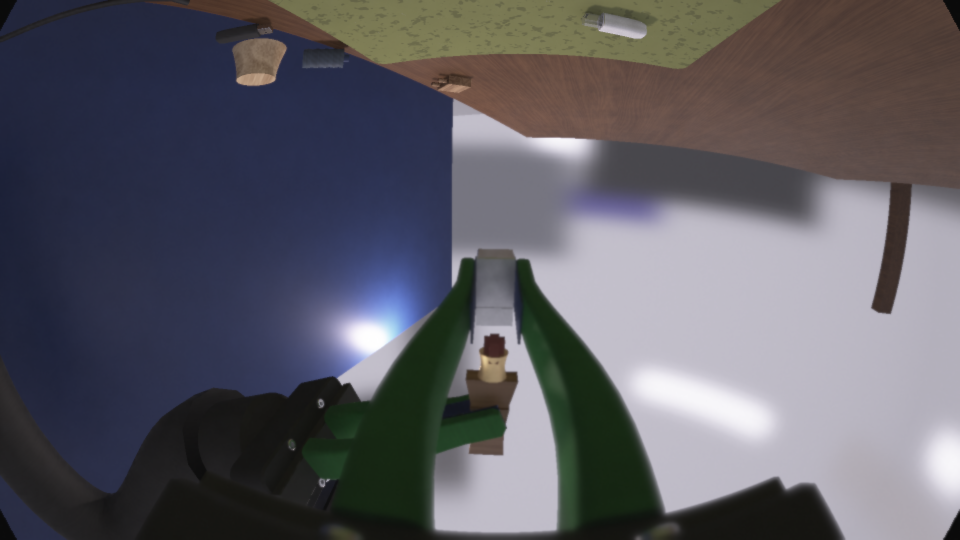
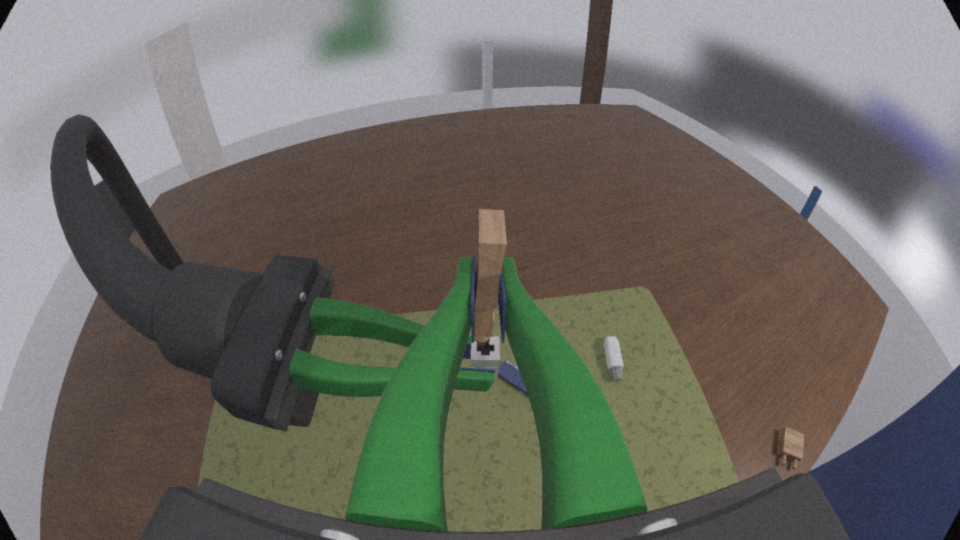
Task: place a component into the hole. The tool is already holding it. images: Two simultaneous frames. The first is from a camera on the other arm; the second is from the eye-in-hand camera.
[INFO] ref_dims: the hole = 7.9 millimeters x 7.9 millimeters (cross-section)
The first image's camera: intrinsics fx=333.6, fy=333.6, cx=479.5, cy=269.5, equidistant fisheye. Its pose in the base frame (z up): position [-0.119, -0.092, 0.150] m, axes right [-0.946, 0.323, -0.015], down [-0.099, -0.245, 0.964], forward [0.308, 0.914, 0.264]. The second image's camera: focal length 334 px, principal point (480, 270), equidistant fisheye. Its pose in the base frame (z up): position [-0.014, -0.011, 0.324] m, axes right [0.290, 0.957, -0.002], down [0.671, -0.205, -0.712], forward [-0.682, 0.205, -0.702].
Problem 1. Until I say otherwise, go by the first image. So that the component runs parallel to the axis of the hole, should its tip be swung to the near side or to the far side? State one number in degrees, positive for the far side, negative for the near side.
+1
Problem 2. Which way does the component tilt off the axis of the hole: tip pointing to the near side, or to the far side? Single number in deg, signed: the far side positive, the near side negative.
-1
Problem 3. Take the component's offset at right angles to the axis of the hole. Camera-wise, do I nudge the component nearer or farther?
farther
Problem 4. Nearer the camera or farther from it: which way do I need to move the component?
Farther from it.
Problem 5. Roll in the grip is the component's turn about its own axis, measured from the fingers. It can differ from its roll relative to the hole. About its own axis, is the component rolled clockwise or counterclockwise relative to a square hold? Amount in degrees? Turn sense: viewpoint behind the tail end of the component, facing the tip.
0 degrees
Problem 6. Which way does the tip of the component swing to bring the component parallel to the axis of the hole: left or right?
left
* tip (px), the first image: (494, 338)
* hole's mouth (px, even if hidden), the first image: (494, 318)
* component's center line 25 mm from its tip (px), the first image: (490, 391)
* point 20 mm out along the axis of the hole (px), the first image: (492, 364)
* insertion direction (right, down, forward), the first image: [0.01, -0.96, -0.30]
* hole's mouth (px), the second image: (485, 347)
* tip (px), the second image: (480, 338)
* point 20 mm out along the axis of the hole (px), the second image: (487, 320)
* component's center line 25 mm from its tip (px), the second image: (484, 301)
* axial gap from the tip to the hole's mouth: 7.0 mm
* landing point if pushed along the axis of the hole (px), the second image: (480, 347)
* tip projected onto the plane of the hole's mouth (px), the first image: (495, 321)
